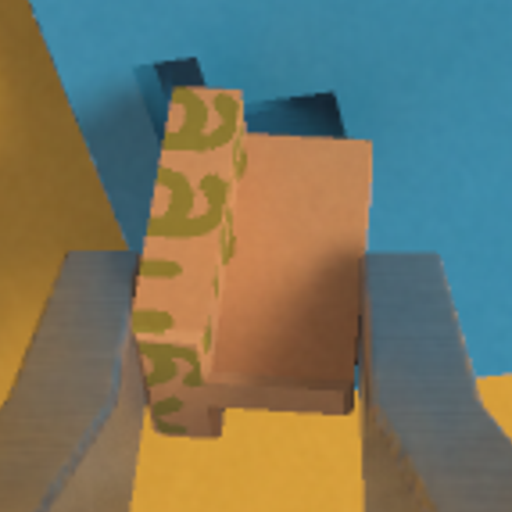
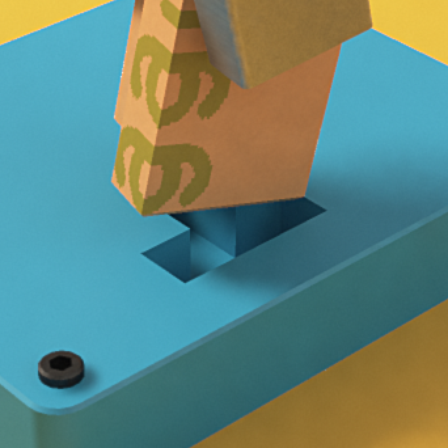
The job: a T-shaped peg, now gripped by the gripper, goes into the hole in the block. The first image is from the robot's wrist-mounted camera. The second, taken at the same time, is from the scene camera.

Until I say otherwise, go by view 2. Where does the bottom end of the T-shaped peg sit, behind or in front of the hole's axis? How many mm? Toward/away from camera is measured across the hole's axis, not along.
behind, 3.3 mm

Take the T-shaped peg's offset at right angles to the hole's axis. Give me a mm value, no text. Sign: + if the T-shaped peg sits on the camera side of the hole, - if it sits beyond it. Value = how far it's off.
-3.3

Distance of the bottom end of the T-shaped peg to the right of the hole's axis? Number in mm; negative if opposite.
-1.9

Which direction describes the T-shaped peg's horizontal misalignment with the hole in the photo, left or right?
Left

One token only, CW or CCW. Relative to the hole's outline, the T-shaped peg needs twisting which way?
CCW

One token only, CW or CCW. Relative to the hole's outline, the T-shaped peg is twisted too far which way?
CW

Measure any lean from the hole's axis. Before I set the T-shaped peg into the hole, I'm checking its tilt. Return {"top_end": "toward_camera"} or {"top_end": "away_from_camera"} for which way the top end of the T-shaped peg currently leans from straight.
{"top_end": "away_from_camera"}

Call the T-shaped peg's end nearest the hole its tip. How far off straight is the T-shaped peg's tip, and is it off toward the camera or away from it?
4.3°, toward the camera

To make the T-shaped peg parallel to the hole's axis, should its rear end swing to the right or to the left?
left

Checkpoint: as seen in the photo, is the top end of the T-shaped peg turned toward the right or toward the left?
right
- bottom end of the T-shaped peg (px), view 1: (277, 148)
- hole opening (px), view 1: (248, 128)
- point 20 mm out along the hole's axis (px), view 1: (230, 245)
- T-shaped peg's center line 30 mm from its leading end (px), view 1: (249, 373)
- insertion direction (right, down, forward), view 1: [0.06, -0.64, 0.76]
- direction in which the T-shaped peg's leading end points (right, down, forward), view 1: [0.08, -0.78, 0.62]
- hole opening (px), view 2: (194, 206)
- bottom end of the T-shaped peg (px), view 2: (178, 165)
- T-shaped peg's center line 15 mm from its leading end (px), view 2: (201, 52)
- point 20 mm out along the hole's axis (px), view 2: (193, 58)
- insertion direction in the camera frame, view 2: [0.02, 0.82, 0.57]
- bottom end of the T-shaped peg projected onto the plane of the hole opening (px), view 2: (179, 191)
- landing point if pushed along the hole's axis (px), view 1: (279, 128)

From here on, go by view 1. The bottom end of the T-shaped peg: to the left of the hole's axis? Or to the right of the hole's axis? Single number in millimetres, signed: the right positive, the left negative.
3.7

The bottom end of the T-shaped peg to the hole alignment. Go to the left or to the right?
left
